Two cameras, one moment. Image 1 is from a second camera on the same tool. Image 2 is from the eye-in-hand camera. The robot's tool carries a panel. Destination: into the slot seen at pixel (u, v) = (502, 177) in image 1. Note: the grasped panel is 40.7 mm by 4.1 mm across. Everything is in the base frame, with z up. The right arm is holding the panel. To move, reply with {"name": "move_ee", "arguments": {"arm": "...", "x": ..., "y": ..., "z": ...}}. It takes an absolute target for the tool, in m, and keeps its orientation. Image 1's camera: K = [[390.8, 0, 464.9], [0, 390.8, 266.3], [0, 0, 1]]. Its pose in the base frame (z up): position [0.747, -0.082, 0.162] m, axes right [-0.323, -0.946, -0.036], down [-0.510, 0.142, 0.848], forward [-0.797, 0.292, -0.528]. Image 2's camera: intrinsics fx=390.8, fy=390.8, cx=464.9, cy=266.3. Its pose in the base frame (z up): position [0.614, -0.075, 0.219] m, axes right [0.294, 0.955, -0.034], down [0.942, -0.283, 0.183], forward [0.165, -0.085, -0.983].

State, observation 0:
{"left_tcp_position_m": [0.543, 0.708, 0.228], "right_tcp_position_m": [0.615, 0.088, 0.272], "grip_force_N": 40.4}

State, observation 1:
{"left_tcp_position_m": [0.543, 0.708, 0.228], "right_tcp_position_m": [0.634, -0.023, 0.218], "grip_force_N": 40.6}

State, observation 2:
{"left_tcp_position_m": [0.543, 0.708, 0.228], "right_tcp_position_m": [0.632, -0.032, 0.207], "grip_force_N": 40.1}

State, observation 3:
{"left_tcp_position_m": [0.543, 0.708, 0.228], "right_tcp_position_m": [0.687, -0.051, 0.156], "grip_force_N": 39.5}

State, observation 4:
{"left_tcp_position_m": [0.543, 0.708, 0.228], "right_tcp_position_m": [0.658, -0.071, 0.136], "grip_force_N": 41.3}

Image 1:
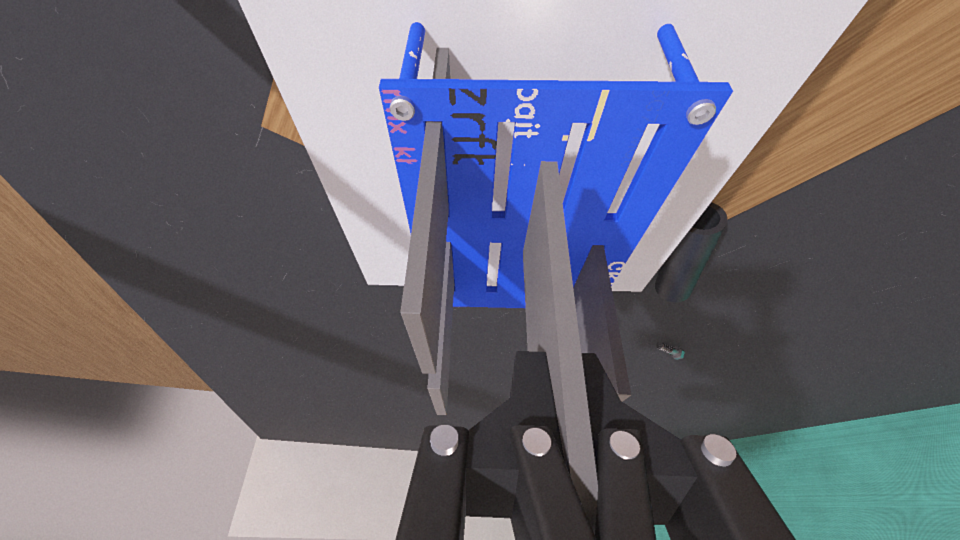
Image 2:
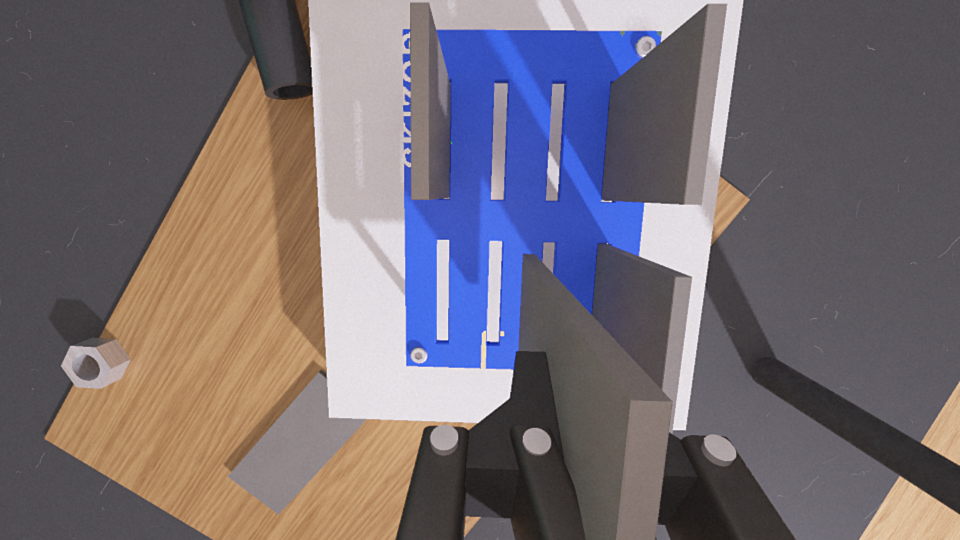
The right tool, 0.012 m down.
{"name": "move_ee", "arguments": {"arm": "right", "x": 0.658, "y": -0.071, "z": 0.124}}
